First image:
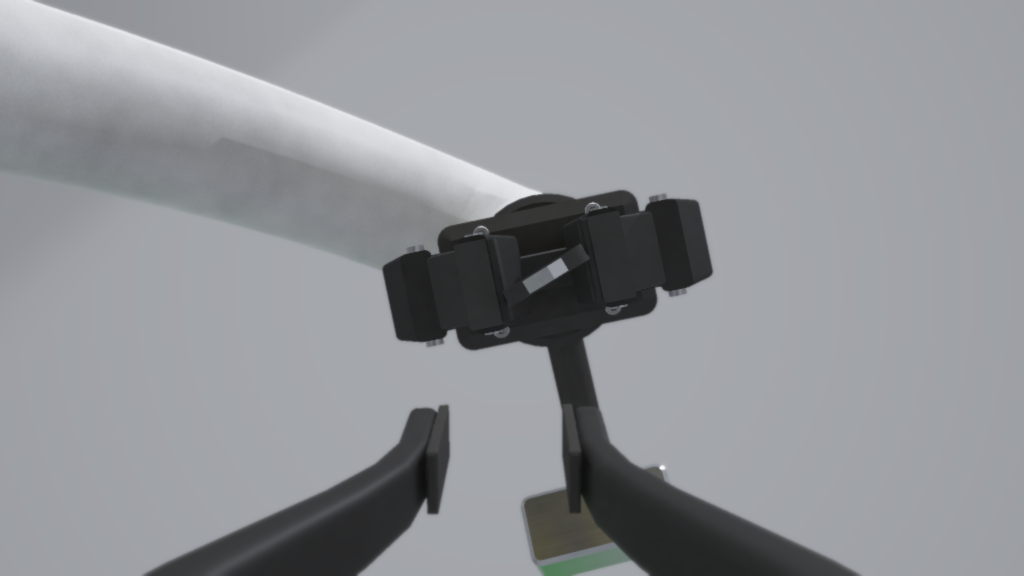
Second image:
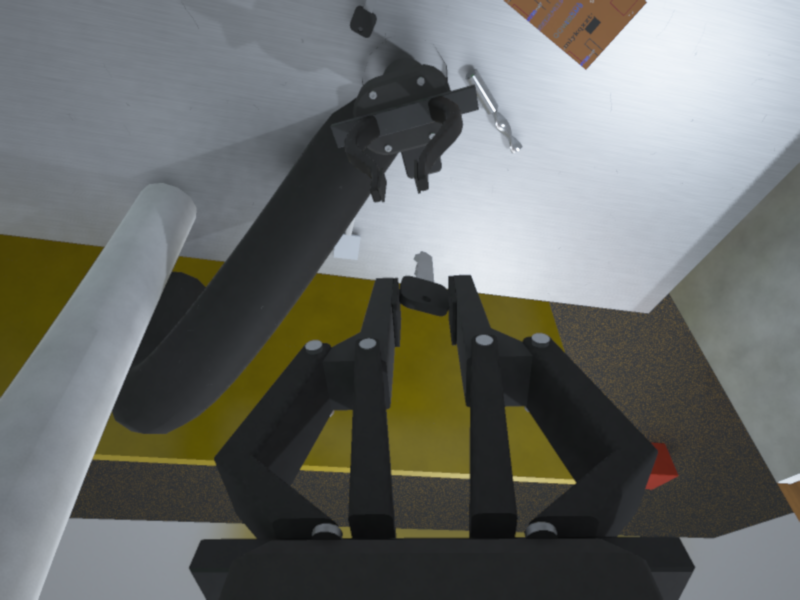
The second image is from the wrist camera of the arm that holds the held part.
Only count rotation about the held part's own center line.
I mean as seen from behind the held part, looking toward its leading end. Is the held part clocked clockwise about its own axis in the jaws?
Yes
